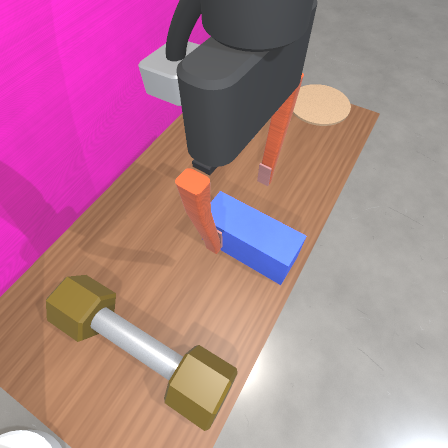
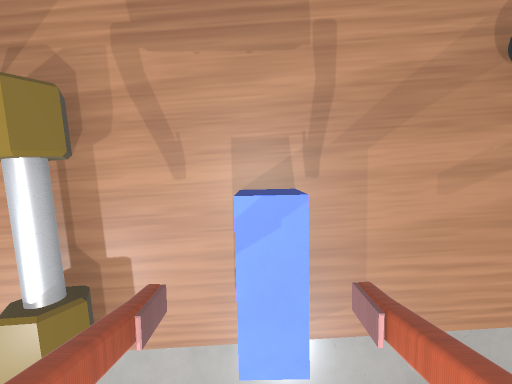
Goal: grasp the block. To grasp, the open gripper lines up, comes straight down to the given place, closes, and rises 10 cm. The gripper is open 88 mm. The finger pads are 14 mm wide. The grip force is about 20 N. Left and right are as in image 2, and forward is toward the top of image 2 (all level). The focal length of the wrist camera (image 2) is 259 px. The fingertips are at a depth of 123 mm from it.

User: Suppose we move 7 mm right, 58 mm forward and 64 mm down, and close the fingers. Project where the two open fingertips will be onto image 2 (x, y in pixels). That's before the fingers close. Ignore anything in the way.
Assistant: (206, 175) and (331, 173)

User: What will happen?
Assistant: The fingers miss it, and close on air.
